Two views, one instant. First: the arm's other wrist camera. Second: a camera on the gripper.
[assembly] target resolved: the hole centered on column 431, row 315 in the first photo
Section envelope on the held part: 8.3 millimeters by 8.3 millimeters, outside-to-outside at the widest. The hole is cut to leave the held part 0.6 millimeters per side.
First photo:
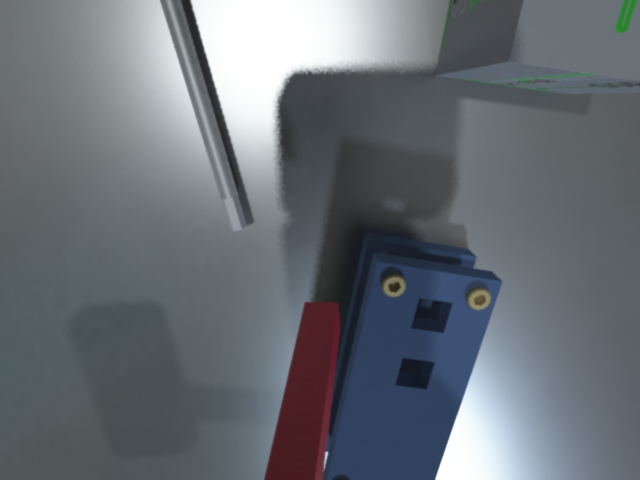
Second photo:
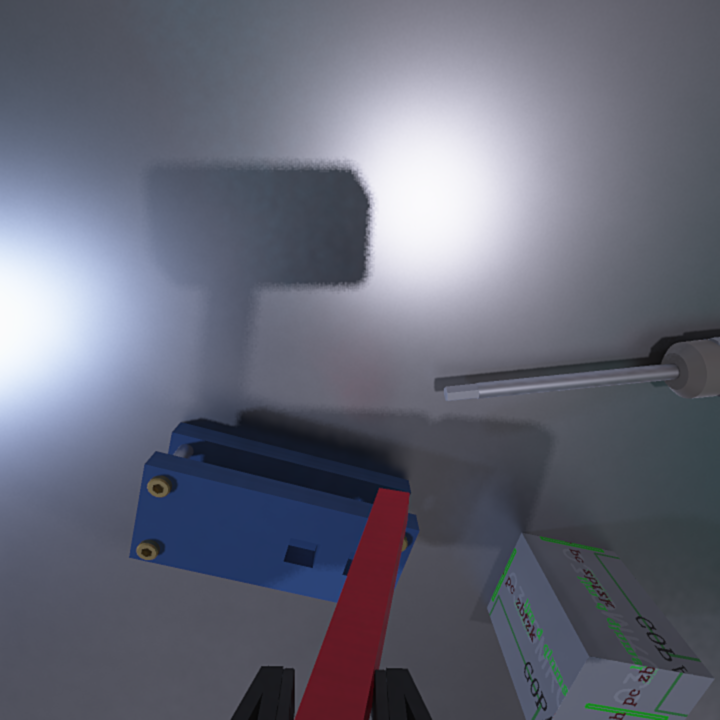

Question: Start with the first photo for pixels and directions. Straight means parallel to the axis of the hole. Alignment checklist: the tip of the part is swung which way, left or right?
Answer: right
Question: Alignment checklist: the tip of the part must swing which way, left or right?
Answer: left
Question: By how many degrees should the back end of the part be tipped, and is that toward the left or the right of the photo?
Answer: 11.9°, toward the right.
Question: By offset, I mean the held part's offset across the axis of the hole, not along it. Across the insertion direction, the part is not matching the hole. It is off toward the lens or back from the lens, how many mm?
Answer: Toward the lens, 14.2 mm.
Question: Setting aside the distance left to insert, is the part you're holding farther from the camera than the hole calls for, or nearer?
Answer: Nearer
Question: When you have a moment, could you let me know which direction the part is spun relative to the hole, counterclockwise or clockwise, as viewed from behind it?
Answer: Counterclockwise
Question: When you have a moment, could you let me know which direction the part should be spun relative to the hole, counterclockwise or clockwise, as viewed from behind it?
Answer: Clockwise
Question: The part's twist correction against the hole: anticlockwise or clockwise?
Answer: The twist correction is clockwise.
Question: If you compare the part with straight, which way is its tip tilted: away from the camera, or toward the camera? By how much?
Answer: Toward the camera, 11.2 degrees
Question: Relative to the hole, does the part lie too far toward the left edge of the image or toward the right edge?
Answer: It lies too far toward the left edge.
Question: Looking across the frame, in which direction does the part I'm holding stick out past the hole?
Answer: To the left.
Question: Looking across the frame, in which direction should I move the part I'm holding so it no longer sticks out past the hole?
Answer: To the right.
